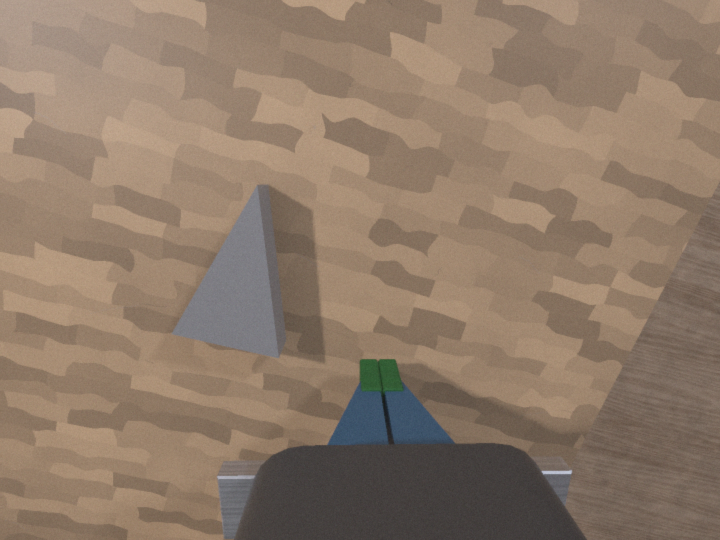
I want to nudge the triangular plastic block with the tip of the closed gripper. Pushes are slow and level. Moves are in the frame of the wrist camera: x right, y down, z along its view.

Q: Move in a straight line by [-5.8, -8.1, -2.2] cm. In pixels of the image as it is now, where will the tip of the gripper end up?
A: [226, 181]

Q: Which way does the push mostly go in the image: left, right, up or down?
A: up

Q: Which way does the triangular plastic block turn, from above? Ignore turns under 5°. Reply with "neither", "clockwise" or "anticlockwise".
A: anticlockwise

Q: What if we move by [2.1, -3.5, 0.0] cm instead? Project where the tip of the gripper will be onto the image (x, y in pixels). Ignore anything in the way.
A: [425, 298]

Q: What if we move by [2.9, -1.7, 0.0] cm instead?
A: [441, 339]
